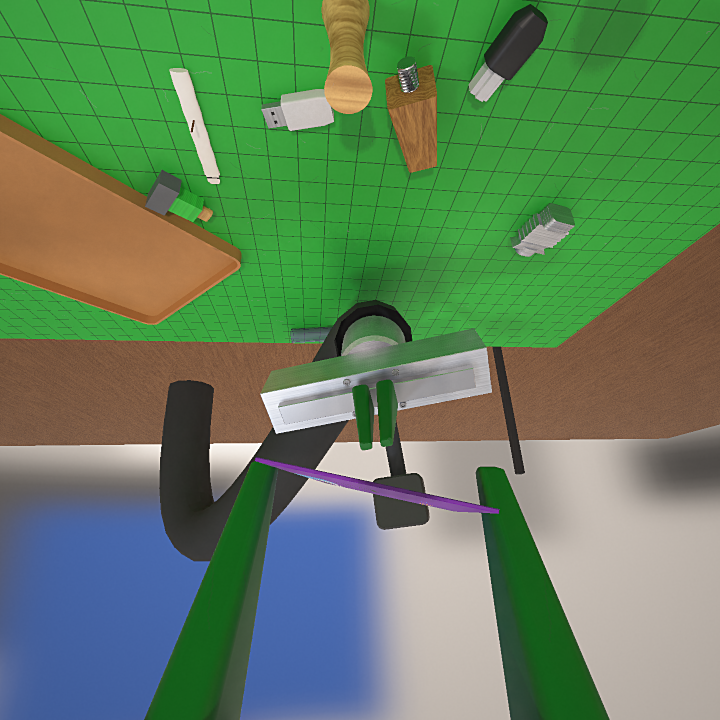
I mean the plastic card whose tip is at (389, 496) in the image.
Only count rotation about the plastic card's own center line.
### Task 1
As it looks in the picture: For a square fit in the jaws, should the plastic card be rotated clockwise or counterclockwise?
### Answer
counterclockwise
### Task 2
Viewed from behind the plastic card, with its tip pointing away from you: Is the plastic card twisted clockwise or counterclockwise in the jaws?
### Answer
clockwise
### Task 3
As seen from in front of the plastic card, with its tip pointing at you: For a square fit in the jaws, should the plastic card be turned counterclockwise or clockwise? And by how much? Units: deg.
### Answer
10° clockwise
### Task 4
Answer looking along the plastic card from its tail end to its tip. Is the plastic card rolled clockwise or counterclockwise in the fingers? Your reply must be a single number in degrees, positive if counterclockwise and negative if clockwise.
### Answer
-10
